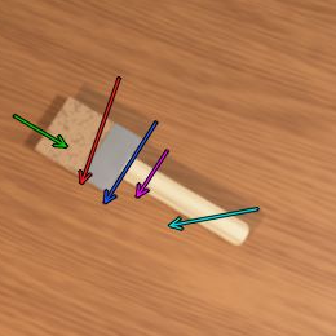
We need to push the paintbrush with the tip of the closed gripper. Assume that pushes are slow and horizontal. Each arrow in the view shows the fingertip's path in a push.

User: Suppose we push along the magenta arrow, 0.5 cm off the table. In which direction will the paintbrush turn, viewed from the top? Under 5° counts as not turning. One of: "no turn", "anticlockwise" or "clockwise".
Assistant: clockwise
